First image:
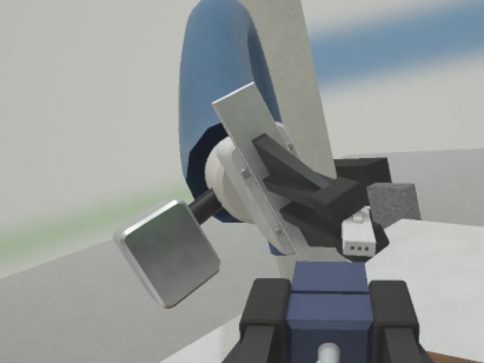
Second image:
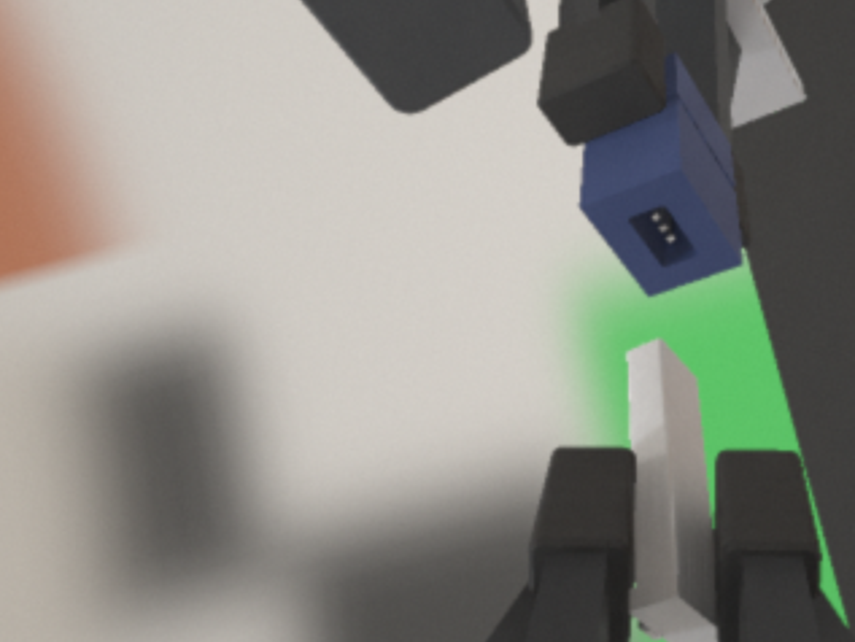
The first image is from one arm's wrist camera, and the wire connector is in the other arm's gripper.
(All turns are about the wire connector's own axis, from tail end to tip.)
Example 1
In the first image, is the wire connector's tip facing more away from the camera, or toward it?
Toward
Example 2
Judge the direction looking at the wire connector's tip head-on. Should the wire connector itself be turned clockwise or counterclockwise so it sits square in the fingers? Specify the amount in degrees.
29° counterclockwise
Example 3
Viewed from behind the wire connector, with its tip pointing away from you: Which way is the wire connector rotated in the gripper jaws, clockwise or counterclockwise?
Counterclockwise
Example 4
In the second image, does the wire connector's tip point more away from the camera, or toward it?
Away
